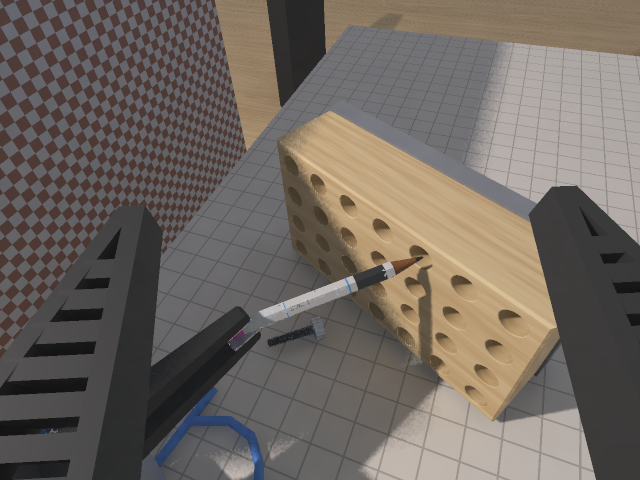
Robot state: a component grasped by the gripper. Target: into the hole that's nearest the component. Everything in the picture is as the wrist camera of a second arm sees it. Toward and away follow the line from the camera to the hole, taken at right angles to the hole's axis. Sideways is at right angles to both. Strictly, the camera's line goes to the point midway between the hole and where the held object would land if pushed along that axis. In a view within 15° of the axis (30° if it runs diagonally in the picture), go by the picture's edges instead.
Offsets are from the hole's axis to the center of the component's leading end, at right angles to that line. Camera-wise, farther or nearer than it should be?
Nearer

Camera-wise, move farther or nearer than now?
Farther

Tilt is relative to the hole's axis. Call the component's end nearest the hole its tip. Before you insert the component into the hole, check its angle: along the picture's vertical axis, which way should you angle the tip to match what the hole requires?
Up

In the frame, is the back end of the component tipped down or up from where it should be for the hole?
up

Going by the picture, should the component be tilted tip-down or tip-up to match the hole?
tip-up

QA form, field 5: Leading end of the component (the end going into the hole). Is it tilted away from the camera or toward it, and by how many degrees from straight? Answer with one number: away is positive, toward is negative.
-14°
